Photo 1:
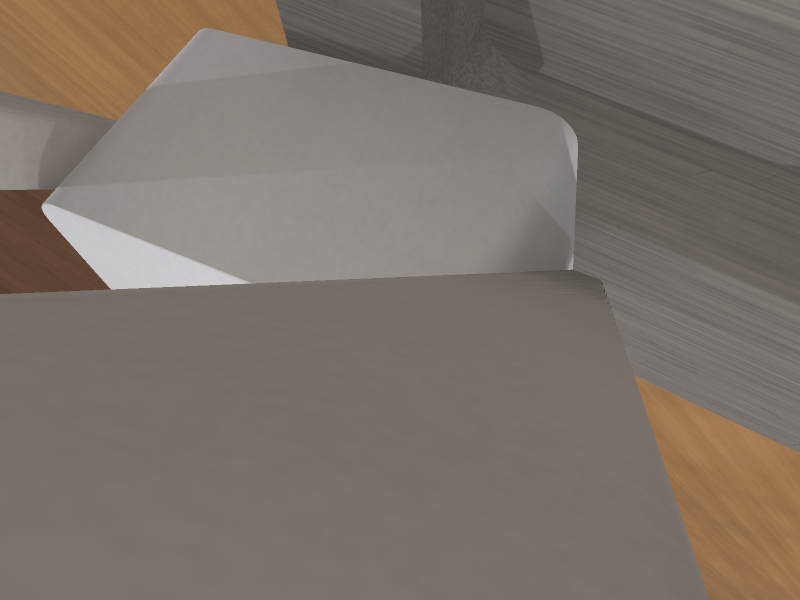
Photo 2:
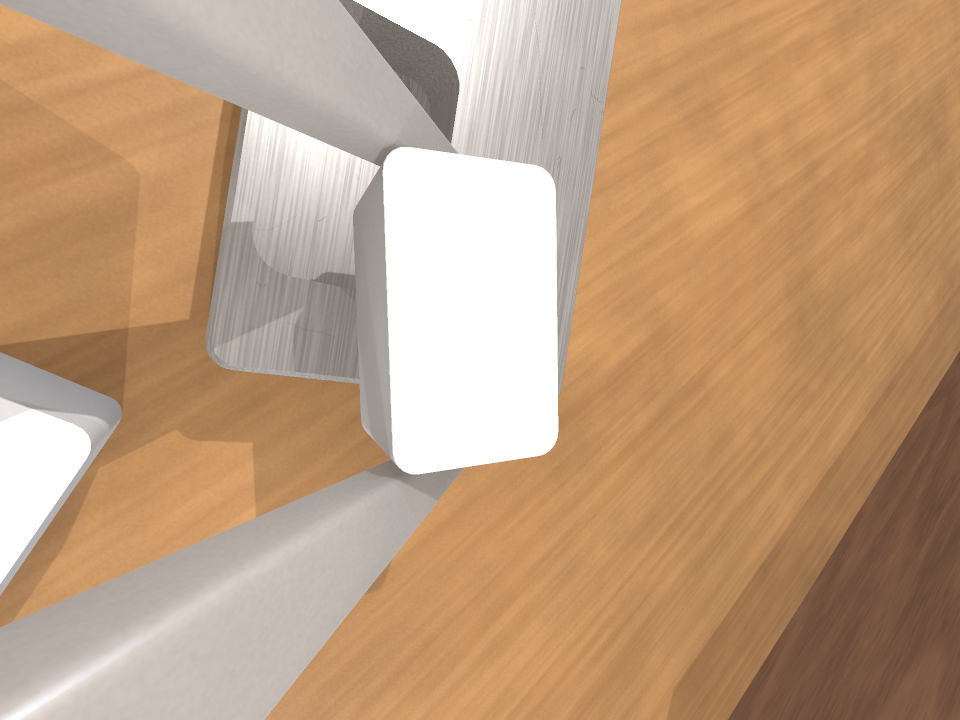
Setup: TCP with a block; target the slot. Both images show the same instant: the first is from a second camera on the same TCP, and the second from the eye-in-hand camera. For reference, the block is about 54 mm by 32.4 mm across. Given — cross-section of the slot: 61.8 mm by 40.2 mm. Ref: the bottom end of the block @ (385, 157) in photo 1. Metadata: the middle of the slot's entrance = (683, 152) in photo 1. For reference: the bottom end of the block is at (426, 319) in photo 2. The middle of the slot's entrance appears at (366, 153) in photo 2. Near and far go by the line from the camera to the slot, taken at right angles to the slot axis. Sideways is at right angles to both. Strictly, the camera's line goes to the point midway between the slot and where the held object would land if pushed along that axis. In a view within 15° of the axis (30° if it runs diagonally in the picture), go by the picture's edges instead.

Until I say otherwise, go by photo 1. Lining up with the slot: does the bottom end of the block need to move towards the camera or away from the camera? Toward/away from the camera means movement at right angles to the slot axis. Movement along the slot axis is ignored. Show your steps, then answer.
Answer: Photo 1: leading end at (385, 157), slot at (683, 152)
Photo 2: leading end at (426, 319), slot at (366, 153)
Let g be the gap along the axis, d the offset away from photo 1's camera, and s the offset to the right in photo 1
s ≈ -30.6 mm
In photo 1 it looks 14.0 mm out along the axis: 0.81 g + 0.57 d + 0.13 s = 14.0
In photo 2 it looks 33.6 mm across the axis (right is positive): 0.94 d - 0.33 s = 33.6
Solving: g = 4.6 mm, d = 25.0 mm
Answer: Towards
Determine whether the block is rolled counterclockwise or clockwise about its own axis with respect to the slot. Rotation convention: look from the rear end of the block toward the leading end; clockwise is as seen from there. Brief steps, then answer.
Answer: Across its leading end, its midline runs from (230, 112) to (575, 212)
Matched to the slot, that would run from (220, 87) to (571, 236)
So it's rolled about 11° counterclockwise
Answer: Counterclockwise
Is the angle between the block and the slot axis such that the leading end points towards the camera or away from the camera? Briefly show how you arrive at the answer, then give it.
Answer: If it were straight, the block would be seen about 64° from end-on
It's seen about 58° from end-on
Its rear end leans 64 - 58 = 6° towards the camera, so its leading end points away from the camera
Answer: Away
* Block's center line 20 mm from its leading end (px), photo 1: (309, 270)
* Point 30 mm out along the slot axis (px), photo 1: (569, 401)
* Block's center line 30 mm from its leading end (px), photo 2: (476, 314)
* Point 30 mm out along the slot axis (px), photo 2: (417, 97)
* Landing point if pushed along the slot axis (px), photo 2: (418, 319)
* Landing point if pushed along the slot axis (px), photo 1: (401, 131)
